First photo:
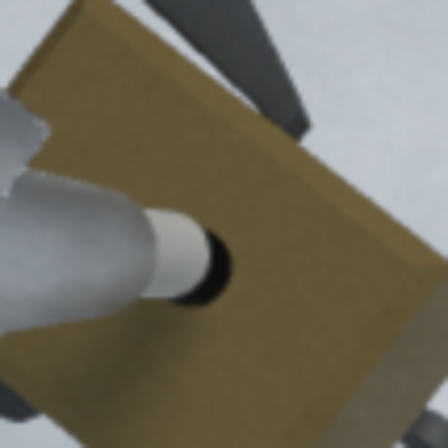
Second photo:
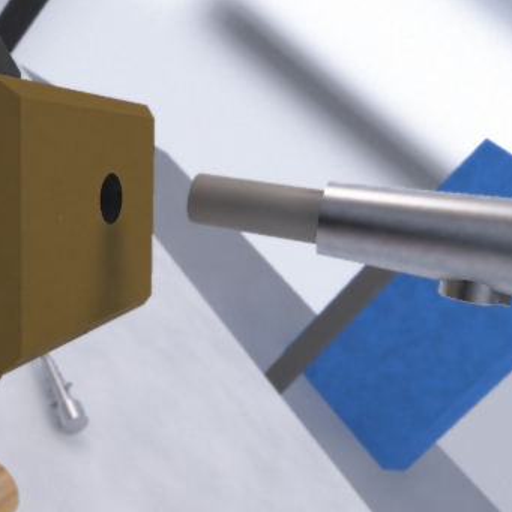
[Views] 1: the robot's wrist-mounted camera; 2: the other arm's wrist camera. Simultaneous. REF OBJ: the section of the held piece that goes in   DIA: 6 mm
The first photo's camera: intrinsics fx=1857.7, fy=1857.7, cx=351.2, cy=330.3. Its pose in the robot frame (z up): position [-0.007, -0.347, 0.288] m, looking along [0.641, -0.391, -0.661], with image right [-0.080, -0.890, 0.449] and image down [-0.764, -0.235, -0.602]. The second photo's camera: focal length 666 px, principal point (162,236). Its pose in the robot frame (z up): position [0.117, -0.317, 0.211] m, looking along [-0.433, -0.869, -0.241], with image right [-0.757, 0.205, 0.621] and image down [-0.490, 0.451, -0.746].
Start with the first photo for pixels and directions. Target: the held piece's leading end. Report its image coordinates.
(169,254)
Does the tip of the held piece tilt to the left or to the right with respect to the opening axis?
Right
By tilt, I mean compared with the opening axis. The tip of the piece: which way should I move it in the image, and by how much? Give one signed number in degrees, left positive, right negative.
4°
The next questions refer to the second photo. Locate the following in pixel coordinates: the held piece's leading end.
(195,198)
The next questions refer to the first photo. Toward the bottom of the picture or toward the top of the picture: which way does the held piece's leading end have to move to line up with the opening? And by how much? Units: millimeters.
0.0 mm
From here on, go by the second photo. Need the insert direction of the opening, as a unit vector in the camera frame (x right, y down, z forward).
[-0.93, -0.06, 0.36]
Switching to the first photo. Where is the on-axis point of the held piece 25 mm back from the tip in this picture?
(35,249)
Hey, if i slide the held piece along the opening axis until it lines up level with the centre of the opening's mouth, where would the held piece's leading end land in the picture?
(203,267)
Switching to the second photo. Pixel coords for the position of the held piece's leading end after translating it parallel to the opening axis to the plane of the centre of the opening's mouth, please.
(113,194)
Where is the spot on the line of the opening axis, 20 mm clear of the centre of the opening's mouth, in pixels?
(275,206)
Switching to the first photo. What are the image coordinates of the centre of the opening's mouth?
(192,267)
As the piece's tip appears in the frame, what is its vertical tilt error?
Tip tilted up
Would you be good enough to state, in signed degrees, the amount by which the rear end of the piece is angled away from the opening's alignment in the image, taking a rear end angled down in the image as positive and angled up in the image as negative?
+5°
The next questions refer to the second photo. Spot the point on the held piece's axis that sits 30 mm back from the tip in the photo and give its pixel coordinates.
(476,241)
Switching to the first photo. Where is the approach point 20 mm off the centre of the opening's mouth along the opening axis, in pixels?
(121,240)
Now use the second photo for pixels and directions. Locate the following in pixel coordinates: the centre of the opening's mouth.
(111,198)
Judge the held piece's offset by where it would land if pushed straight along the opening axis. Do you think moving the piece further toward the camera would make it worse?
No
